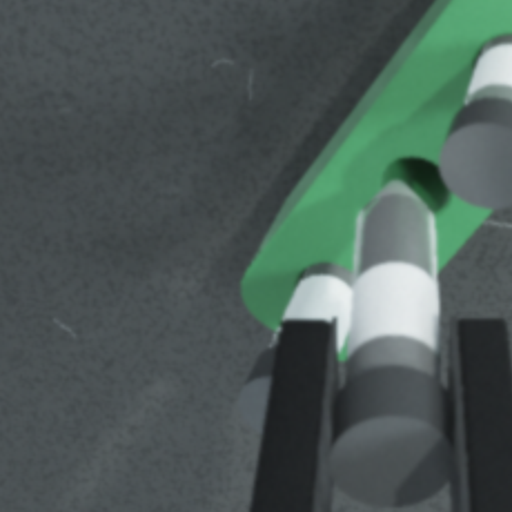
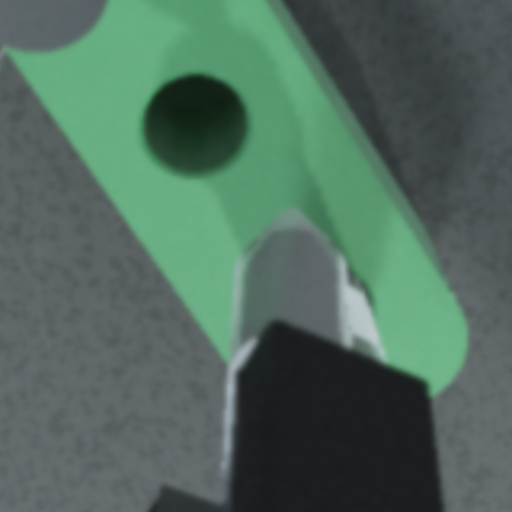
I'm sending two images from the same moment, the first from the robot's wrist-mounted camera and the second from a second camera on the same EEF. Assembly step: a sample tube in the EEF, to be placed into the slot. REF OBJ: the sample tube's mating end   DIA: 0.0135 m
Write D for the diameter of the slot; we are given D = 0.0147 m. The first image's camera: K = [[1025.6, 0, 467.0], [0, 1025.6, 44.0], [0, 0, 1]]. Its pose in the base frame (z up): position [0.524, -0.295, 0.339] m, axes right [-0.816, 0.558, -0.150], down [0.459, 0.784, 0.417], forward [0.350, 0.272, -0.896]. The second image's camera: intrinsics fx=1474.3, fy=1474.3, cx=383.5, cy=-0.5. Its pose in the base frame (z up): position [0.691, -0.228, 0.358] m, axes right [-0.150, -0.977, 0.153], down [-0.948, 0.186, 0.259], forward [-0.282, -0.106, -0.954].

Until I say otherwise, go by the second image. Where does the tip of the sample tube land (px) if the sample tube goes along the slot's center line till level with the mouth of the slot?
(278, 162)

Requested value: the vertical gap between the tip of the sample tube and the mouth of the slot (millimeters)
19.7

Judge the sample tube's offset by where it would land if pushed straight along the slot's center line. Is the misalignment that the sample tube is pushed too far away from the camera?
Yes

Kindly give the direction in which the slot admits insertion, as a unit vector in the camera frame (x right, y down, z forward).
[-0.15, -0.26, 0.95]

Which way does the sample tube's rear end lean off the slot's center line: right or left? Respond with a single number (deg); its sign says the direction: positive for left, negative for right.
7

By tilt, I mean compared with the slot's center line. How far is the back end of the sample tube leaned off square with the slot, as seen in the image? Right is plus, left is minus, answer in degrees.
-7°

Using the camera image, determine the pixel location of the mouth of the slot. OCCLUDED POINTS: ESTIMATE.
(195, 125)

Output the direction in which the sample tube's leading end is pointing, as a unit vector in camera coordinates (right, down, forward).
[-0.05, -0.43, 0.90]

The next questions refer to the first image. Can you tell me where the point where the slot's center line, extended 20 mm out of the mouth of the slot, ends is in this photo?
(394, 246)

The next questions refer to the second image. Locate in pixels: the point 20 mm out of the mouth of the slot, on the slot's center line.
(200, 179)

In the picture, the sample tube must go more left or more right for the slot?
More left

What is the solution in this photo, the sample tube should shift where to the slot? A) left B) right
A

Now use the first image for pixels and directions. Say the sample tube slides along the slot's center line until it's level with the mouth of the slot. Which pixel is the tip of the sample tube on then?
(417, 134)

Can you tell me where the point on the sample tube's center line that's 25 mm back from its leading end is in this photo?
(394, 273)

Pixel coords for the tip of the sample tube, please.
(396, 187)

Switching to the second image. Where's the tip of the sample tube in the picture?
(291, 218)

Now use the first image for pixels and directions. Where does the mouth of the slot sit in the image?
(414, 188)

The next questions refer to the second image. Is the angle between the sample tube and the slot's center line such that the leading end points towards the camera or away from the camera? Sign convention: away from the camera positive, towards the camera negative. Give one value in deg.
-10

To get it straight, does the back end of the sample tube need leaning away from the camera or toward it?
Toward the camera

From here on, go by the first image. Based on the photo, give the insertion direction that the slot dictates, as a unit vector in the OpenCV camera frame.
[0.15, -0.42, 0.90]
